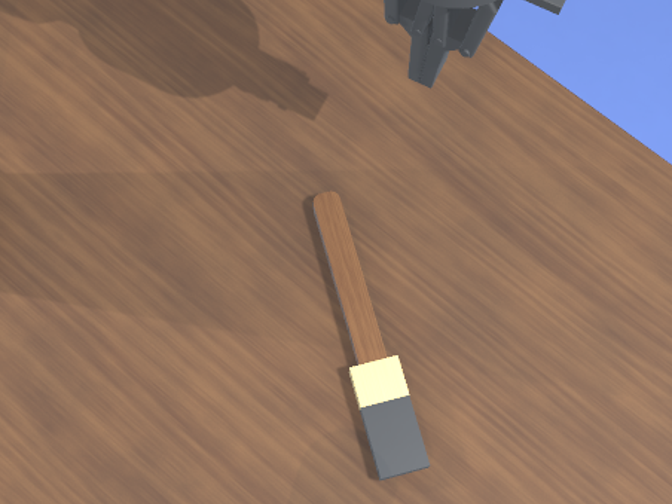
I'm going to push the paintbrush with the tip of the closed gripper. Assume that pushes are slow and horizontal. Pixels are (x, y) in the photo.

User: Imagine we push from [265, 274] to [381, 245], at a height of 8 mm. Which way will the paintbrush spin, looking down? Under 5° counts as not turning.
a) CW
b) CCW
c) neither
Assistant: a
